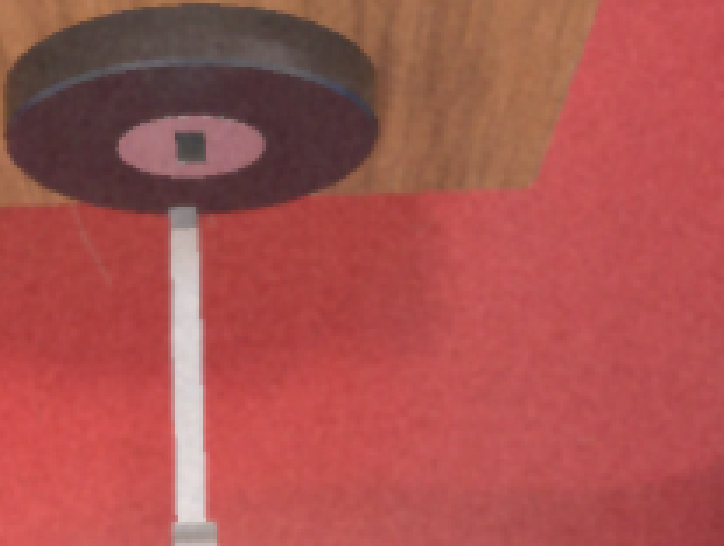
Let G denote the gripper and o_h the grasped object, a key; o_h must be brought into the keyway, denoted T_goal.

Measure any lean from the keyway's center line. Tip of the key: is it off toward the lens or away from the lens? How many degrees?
Away from the lens, 5.5°

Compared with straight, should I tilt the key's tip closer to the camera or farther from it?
Closer to the camera.

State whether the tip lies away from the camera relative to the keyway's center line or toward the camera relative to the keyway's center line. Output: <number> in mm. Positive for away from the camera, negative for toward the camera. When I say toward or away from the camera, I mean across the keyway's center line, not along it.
0.2

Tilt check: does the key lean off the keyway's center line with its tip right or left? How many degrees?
0.6° left

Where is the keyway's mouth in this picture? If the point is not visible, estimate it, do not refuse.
(191, 147)

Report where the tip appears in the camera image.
(182, 212)

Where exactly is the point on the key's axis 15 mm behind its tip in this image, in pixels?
(186, 381)

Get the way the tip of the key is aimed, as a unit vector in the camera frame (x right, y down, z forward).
[-0.02, -0.96, 0.26]

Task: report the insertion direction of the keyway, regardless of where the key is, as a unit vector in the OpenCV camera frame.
[-0.01, -0.99, 0.17]

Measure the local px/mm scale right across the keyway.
12.0

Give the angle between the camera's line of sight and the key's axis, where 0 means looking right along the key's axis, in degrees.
62.9

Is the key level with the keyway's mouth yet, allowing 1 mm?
no

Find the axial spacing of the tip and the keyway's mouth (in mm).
5.6

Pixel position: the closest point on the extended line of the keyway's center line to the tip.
(192, 211)

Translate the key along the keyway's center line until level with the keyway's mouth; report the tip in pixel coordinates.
(181, 148)

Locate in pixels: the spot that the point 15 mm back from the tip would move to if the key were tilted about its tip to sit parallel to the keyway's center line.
(185, 387)
